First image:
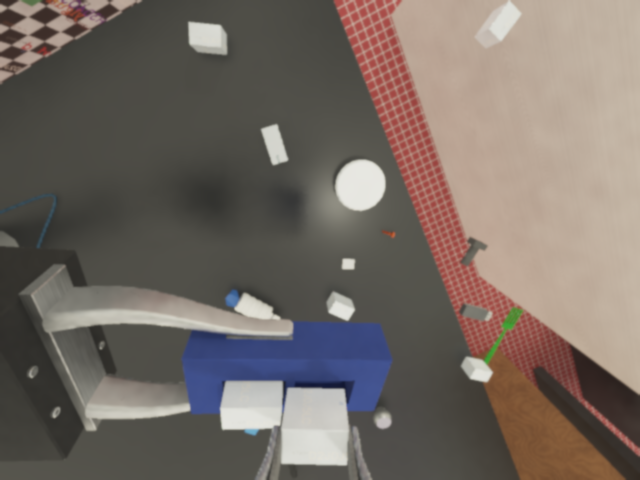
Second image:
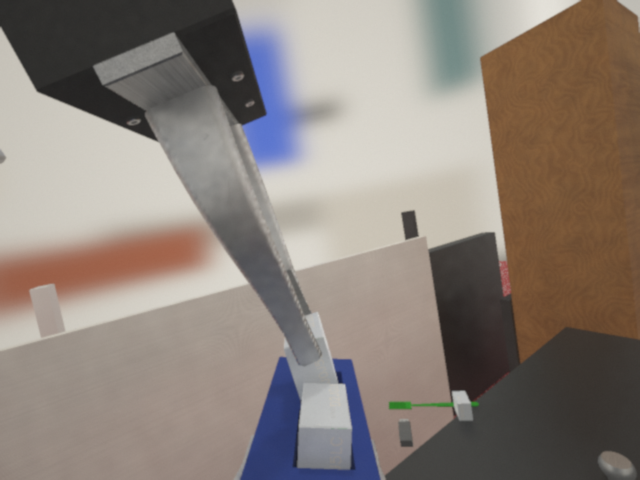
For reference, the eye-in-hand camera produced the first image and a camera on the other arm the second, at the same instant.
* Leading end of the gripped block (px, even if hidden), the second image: (317, 376)
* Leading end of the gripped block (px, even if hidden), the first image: (315, 403)
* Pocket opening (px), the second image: (322, 385)
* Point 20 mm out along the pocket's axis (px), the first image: (326, 428)
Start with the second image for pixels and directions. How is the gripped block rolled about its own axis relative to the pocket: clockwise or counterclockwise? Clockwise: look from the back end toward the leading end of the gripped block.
Counterclockwise
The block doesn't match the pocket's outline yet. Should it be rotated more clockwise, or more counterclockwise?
It should be rotated more clockwise.
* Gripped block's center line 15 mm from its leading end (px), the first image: (315, 425)
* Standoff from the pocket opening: 8 mm
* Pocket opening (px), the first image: (323, 392)
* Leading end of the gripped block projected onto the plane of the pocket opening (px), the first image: (314, 389)
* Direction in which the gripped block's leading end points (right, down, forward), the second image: [0.28, 0.95, 0.16]
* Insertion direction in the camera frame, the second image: [-0.04, 1.00, 0.04]
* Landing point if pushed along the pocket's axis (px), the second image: (316, 390)
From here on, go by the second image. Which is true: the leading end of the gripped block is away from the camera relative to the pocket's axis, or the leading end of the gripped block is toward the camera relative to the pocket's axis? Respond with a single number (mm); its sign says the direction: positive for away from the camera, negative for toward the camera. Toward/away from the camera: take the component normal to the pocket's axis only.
-5
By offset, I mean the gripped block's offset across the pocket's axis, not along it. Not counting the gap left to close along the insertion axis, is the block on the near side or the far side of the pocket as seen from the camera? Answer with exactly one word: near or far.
near
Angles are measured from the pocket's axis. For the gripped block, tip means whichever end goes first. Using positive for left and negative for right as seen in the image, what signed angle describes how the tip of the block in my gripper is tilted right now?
-18°
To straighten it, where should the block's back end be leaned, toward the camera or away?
It should be leaned away from the camera.
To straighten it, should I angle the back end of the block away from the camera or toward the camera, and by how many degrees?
Away from the camera, 8 degrees
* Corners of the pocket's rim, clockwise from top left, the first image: (295, 380), (355, 380), (348, 403), (292, 404)
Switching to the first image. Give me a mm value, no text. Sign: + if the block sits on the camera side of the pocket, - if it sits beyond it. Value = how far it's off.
4
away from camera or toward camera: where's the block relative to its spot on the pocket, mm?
toward camera, 4 mm
